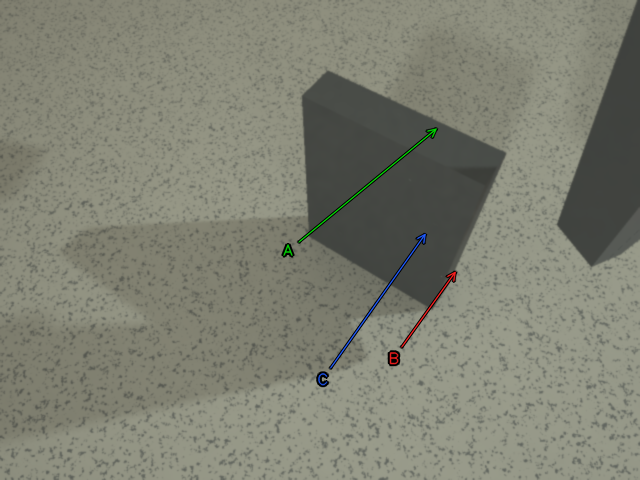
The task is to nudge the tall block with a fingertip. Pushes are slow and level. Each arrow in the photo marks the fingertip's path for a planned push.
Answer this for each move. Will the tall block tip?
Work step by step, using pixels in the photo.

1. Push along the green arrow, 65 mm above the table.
Center of mass: (386, 203)
Path: (298, 242) to (435, 129)
The push is 65 mm up, and the edge of the base is 7 mm past the center of mass.
Tipping takes table friction over about 0.1, and most tables have more.
Answer: Yes.
